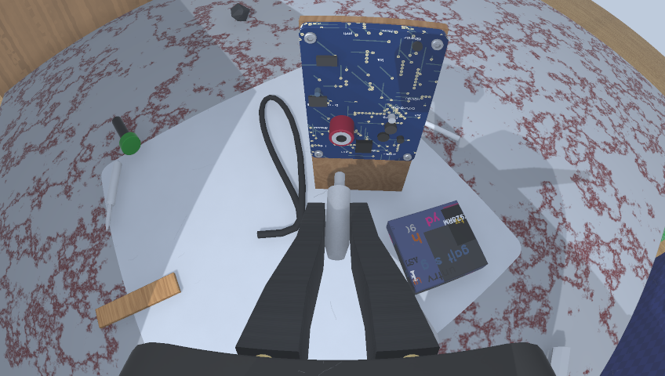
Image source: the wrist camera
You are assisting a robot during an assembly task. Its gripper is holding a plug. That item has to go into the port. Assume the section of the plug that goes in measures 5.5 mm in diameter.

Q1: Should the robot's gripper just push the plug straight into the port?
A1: Yes. It's lined up and straight, so push it straight in.
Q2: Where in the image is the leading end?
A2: (339, 173)
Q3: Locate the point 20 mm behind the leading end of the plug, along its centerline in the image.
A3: (338, 206)
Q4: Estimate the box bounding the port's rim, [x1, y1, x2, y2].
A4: [336, 135, 346, 142]
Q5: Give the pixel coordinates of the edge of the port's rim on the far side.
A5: (341, 142)
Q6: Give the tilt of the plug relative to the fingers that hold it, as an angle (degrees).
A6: 34
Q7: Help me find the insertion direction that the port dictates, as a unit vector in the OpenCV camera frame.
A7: [0.04, -0.84, 0.54]
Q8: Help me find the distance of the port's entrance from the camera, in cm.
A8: 18.5 cm
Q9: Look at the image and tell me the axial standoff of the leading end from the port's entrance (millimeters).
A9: 25
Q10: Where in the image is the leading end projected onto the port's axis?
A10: (339, 173)
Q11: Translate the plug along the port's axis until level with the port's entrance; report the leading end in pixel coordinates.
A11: (341, 138)
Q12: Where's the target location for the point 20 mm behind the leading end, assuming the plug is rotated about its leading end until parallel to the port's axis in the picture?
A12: (338, 206)
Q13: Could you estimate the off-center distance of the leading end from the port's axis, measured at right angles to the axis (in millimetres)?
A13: 0
